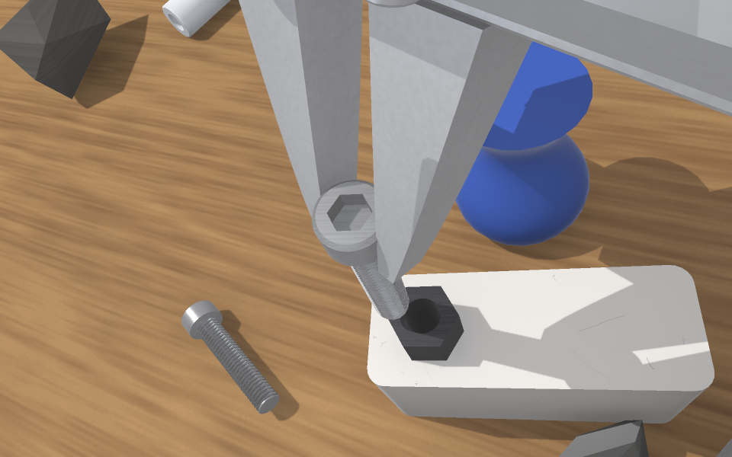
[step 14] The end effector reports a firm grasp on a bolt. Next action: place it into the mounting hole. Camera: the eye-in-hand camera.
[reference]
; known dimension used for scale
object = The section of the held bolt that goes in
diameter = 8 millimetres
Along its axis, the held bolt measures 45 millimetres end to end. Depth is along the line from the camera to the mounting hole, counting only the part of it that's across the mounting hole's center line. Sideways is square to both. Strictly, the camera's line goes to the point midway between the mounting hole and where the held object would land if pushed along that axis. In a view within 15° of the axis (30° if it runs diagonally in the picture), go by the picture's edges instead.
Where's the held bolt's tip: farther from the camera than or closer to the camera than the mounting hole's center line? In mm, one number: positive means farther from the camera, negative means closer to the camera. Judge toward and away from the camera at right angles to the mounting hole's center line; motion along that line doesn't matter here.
4
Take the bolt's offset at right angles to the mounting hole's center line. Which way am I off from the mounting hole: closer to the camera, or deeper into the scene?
Deeper into the scene.
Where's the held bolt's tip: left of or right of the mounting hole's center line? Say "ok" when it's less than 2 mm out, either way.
left
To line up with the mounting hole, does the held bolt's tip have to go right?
yes
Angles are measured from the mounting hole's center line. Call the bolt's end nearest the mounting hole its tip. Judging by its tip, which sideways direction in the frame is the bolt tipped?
Left
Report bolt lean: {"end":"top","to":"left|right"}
{"end":"top","to":"right"}
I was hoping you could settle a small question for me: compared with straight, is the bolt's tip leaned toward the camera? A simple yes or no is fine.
No
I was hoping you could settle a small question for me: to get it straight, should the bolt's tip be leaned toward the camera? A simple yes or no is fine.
Yes
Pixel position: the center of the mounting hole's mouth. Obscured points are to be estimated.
(422, 315)
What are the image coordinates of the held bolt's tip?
(392, 303)
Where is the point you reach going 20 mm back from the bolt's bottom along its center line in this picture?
(377, 271)
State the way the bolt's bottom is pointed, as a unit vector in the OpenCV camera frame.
[0.19, 0.43, 0.88]
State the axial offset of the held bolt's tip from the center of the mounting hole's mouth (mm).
6
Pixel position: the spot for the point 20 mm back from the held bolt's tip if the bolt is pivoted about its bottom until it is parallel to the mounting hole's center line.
(370, 265)
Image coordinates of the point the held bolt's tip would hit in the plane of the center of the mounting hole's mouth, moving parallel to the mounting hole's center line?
(397, 312)
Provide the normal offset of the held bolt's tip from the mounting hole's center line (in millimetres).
6
